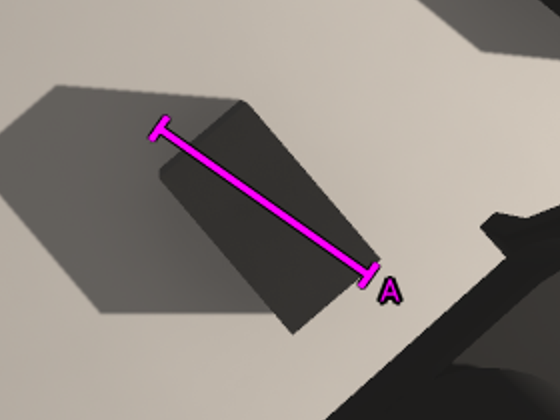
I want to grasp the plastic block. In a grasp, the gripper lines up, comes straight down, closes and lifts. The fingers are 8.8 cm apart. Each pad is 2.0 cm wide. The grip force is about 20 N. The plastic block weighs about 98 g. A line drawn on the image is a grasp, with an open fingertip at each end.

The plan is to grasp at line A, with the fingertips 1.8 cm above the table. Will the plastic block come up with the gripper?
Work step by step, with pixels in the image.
Open fingertips: (159, 128) and (368, 275)
Way in: clear.
The fingers overlap it by 2.3 cm from their tips.
Width at the pads: 7.3 cm
Once gripped, the pads press on it about 5° from head-on.
Weight: about 98 g
Center of mass: (265, 212), 0.5 cm horizontally from the middle of where it's gripped
The pads can hold that.
Answer: Yes
